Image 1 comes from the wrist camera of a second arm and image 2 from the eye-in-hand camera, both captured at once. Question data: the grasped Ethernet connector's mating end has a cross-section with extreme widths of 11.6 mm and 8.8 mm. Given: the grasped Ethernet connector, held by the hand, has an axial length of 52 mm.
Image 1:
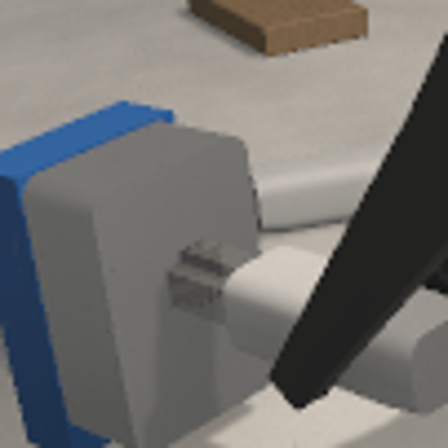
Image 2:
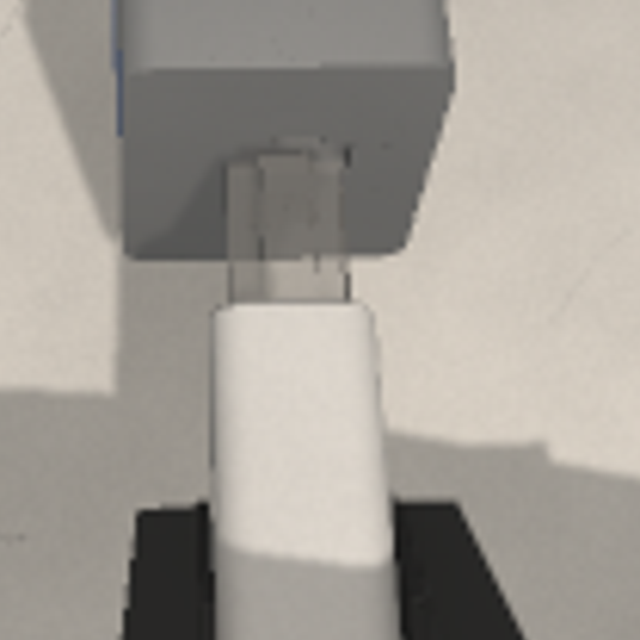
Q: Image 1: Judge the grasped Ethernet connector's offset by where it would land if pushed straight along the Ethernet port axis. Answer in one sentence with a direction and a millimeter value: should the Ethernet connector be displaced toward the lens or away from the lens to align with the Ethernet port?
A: It should be displaced 1.9 mm away from the lens.
